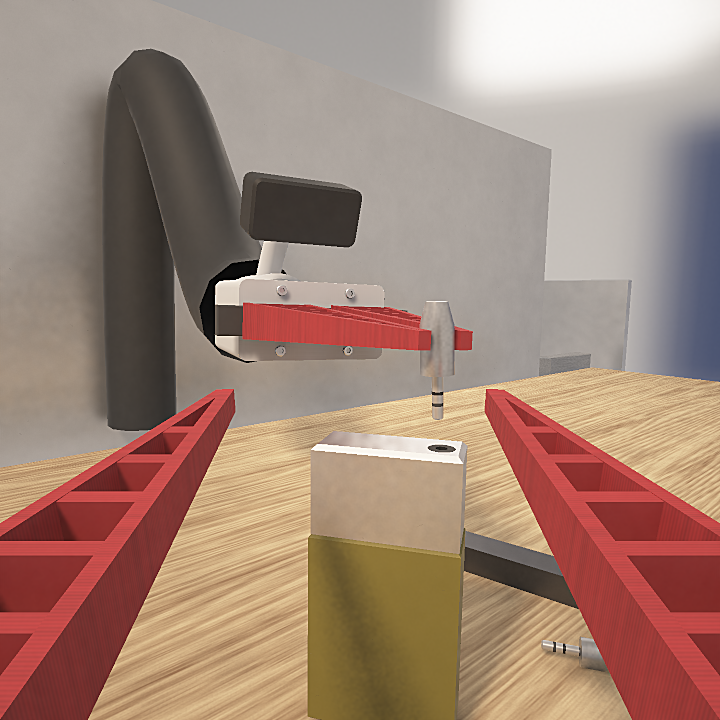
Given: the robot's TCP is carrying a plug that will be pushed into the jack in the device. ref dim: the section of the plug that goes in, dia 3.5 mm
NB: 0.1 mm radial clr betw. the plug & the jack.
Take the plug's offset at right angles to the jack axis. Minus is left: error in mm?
-1 mm
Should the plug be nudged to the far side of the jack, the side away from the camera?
No
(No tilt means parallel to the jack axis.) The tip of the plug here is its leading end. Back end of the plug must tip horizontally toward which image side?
Right
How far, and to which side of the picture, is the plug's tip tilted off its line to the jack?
2.5° to the right
